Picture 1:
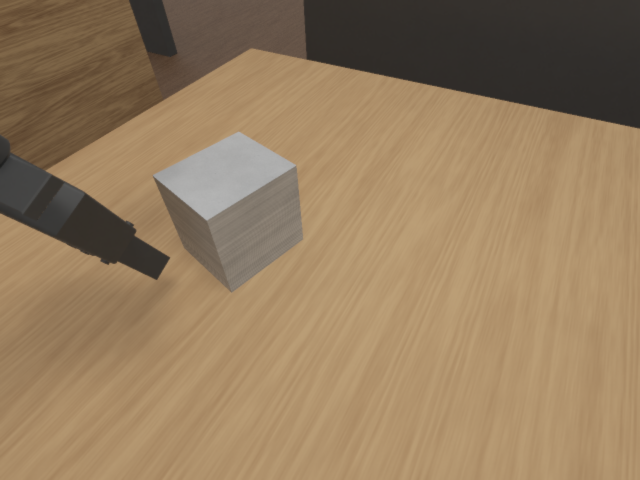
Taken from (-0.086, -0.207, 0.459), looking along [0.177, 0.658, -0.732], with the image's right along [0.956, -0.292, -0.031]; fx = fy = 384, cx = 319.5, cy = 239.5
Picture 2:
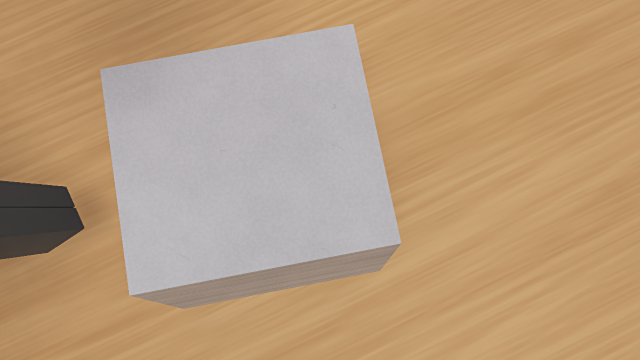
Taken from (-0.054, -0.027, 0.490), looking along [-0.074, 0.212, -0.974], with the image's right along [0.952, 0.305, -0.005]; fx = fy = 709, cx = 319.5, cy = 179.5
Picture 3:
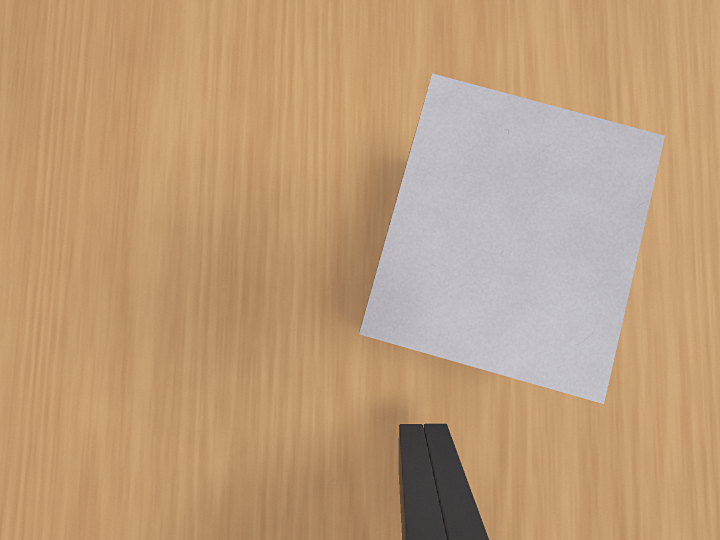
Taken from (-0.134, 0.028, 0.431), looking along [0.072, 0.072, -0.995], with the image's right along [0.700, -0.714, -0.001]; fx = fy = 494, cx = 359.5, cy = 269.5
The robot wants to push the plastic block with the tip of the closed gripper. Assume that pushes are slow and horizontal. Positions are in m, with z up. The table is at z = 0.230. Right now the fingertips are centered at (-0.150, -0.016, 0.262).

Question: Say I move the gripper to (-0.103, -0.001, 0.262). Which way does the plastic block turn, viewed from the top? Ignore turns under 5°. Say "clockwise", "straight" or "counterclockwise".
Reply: counterclockwise

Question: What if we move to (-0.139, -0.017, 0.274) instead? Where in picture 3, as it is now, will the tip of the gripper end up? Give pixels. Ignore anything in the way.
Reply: (452, 432)

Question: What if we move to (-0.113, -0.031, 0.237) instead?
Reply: (507, 388)
